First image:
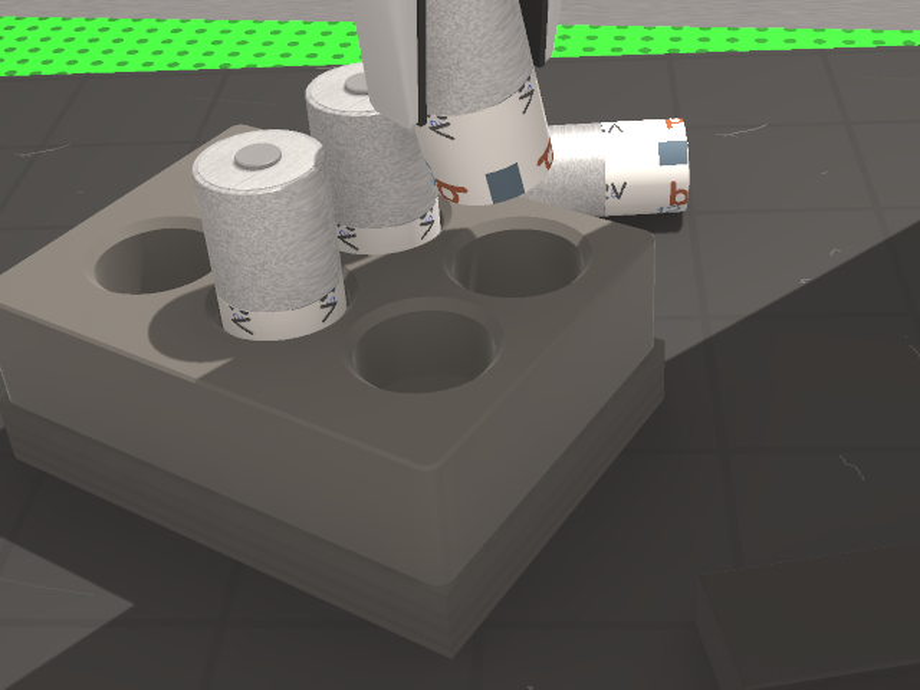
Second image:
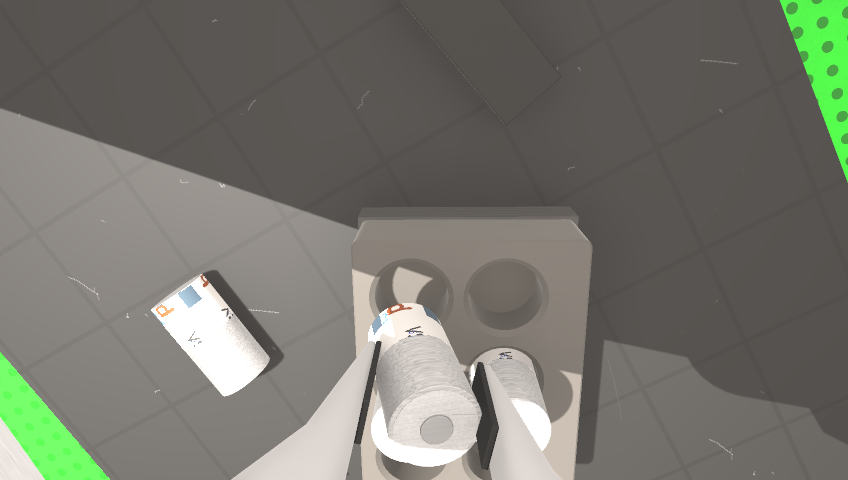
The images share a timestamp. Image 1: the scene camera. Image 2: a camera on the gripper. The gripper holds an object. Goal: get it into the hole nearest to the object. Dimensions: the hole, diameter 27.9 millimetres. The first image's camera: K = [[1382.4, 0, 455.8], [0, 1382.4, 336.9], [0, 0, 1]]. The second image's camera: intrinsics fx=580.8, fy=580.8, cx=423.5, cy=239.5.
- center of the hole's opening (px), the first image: (517, 255)
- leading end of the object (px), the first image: (491, 165)
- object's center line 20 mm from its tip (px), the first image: (470, 86)
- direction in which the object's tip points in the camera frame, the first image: [0.23, 0.69, 0.69]
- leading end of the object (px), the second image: (405, 336)
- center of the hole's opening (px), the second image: (411, 298)
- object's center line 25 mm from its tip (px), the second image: (418, 376)
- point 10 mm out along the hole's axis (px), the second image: (410, 309)
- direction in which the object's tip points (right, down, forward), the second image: [-0.20, -0.34, 0.92]
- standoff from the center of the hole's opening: 19.5 mm
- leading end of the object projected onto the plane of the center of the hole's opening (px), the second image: (408, 312)
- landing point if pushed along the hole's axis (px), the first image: (496, 245)
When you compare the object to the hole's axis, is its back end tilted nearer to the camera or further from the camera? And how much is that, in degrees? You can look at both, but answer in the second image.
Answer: 1° further
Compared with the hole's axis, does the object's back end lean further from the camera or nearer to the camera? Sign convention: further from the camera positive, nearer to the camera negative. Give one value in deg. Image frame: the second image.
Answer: 1
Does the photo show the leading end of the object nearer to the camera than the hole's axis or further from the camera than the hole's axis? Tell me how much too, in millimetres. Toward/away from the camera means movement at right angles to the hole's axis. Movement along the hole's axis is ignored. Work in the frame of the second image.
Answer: 6.0 mm further
